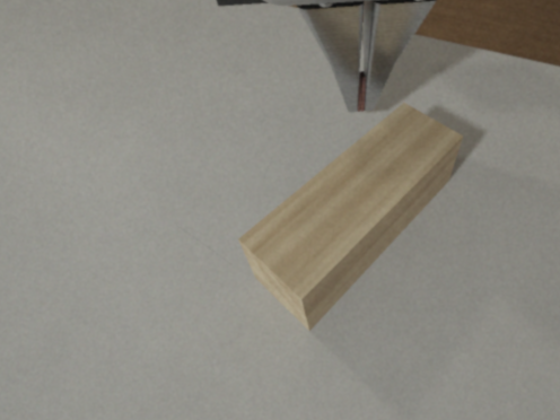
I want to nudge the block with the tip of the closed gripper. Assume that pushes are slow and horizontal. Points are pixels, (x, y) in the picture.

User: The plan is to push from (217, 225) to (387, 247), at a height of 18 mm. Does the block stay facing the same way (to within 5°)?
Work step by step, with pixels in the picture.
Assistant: In the picture, it goes mostly right.
The center of mass is at (361, 205).
The push's line passes below the center of mass.
Pushing right, below the center of mass, turns it counterclockwise.
Answer: No.
